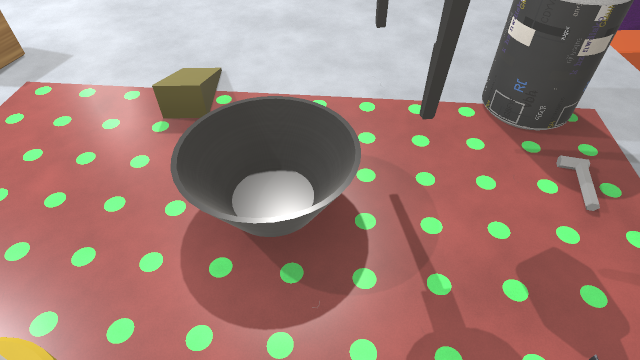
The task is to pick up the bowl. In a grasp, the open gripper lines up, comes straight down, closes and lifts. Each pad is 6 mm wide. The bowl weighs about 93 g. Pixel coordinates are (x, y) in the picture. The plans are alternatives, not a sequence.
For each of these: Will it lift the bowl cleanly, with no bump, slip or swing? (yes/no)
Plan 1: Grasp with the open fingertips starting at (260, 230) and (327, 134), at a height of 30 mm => no
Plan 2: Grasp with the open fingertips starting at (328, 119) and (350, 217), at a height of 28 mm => no
